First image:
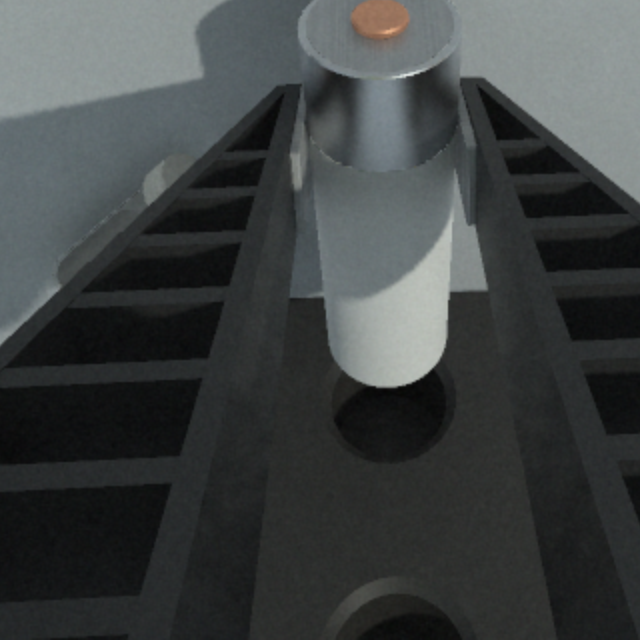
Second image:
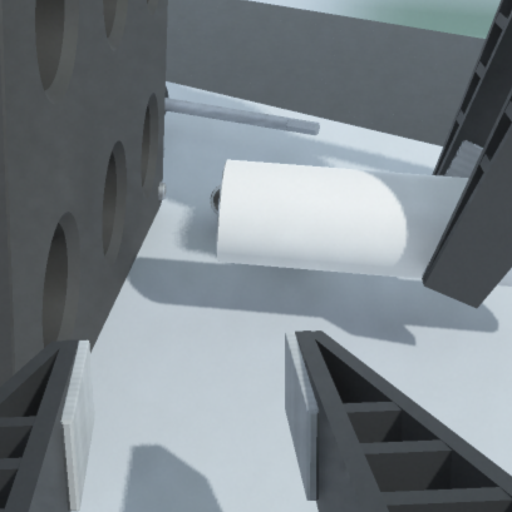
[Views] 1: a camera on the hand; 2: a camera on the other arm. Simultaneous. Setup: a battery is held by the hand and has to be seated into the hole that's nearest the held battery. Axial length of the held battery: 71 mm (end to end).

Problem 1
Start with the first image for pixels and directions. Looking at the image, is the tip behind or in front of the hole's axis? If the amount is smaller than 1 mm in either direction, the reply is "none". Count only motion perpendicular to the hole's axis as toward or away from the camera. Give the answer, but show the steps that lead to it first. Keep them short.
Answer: The first image: tip at (387, 333), hole at (388, 395)
The second image: tip at (221, 210), hole at (115, 204)
Let g be the gap along the axis, d the offset away from the first image's camera, and s the offset to the right in the first image
s ≈ 0.0 mm
In the first image it looks 10.3 mm out along the axis: 0.48 g + 0.88 d = 10.3
In the second image it looks 21.8 mm out along the axis: 0.98 g + 0.06 d - 0.17 s = 21.8
Solving: g = 22.3 mm, d = -0.4 mm
Answer: none
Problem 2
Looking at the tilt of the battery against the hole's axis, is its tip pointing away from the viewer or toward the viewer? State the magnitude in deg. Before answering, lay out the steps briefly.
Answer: If it were straight, the battery would be seen about 32° from end-on
It's seen about 32° from end-on
Its rear end leans 32 - 32 = 0°
Answer: 0 degrees
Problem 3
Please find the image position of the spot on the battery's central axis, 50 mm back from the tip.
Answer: (382, 133)
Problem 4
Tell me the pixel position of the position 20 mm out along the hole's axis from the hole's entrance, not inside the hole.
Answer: (387, 337)
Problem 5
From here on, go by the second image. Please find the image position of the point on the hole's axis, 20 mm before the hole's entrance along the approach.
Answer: (211, 211)
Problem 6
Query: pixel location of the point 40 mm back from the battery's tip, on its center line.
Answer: (418, 226)
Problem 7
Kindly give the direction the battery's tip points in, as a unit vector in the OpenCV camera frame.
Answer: [-0.99, -0.09, 0.08]
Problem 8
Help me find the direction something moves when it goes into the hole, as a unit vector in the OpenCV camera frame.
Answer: [-0.99, -0.09, 0.08]
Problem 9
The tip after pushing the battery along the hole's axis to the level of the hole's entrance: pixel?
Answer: (115, 202)
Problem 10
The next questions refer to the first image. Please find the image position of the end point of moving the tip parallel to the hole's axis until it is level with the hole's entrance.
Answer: (389, 397)
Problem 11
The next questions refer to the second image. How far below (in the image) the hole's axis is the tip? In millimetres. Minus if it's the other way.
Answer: -0.4
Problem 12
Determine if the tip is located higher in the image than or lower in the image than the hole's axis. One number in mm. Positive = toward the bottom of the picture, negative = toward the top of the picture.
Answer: -0.4
